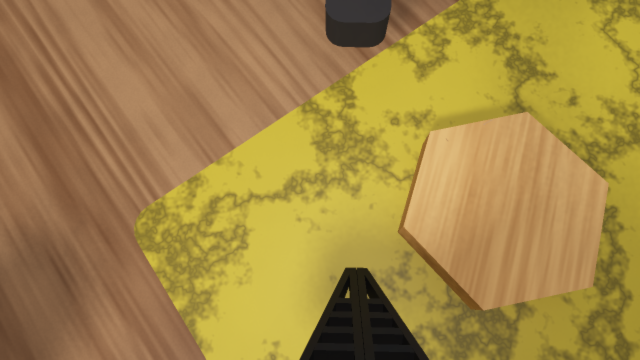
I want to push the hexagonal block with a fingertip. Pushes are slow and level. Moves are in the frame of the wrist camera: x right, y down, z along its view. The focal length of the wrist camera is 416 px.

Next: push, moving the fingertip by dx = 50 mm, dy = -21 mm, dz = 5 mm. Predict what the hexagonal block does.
It slides along with almost no turn.

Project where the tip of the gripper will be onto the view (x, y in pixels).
[477, 219]
